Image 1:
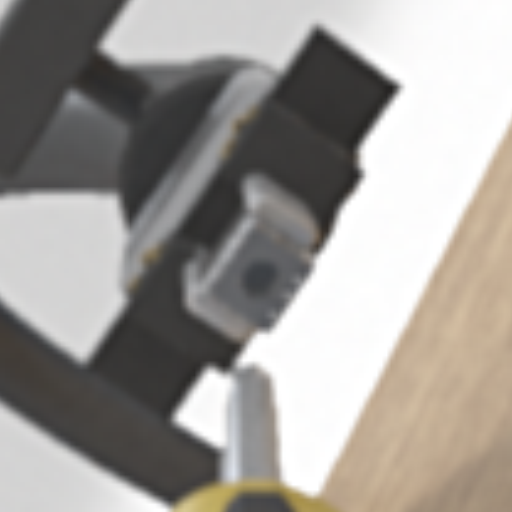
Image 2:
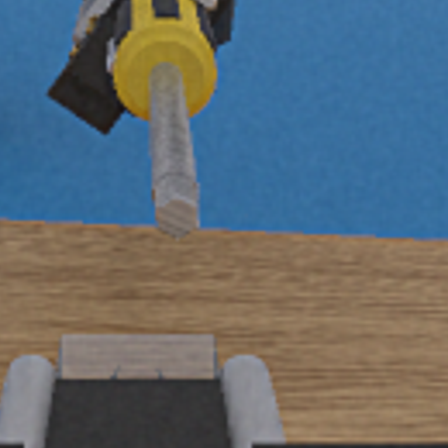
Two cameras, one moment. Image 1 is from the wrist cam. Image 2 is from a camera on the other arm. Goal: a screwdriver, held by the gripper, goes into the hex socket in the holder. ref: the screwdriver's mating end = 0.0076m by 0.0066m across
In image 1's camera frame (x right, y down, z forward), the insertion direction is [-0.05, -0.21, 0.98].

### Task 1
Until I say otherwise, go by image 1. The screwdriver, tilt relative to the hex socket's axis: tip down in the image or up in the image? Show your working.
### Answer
Tip at x=251, y=383
50 mm back along its center line: x=253, y=486
If it were straight, that would be at x=273, y=498
The difference has a component of 11.9 px up in the image
At about 8.24 px/mm, that's 11.9 / 8.24 = 1.4 mm
Its back end leans asin(1.4 / 50) = 2° that way, so its tip points down in the image
=> down

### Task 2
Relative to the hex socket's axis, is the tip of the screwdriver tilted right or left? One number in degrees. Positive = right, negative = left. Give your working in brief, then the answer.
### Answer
Tip at x=251, y=383
50 mm back along its center line: x=253, y=486
If it were straight, that would be at x=273, y=498
The difference has a component of 19.8 px left
At about 8.56 px/mm, that's 19.8 / 8.56 = 2.3 mm
Its back end leans asin(2.3 / 50) = 3° that way, so its tip points right
=> +3

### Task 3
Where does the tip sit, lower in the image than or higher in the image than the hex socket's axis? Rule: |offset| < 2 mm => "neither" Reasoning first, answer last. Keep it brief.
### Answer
Tip at x=251, y=383, hex socket at x=261, y=281
Gap along the axis ≈ 53.8 mm
Pushed straight in, it lands at x=236, y=304
Its miss has a component of 23.1 px down in the image
Scale that way ≈ 5.48 px/mm
Offset = 23.1 / 5.48 = 4.2 mm
=> lower
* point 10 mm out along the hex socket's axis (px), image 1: x=264, y=292
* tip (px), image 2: x=177, y=218
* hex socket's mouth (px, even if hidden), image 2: x=137, y=397
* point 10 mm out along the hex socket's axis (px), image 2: x=137, y=355
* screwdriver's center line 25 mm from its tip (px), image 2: x=172, y=163
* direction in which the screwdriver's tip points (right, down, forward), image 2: [0.00, 0.22, -0.98]
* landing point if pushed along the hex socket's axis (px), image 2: x=195, y=386

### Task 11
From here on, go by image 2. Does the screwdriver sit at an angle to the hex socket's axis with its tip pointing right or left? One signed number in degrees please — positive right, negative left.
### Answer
0
